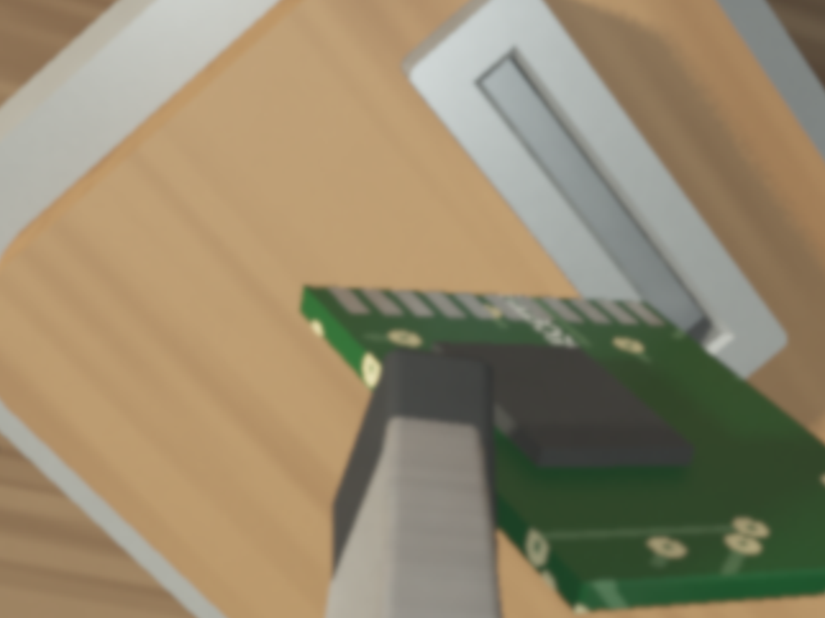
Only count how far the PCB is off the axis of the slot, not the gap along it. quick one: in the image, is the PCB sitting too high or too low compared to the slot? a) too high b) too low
b
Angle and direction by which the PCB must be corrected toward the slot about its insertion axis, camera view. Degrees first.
41° clockwise
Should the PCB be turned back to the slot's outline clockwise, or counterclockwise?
clockwise
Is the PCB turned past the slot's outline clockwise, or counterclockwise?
counterclockwise
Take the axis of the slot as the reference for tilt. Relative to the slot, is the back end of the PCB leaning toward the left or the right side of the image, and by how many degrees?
Toward the right side, 17 degrees
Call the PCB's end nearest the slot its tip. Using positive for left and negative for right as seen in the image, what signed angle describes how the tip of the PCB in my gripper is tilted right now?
17°
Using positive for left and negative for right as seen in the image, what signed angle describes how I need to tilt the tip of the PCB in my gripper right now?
-17°
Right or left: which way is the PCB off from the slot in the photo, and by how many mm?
Left, 11.4 mm
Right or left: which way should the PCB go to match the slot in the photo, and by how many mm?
Right, 11.4 mm
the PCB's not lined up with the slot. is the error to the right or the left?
to the left
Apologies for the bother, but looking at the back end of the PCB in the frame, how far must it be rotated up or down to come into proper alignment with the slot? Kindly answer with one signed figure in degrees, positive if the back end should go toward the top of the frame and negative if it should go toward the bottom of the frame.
+11°
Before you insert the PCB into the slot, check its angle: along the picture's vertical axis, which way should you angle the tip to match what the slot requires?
Down
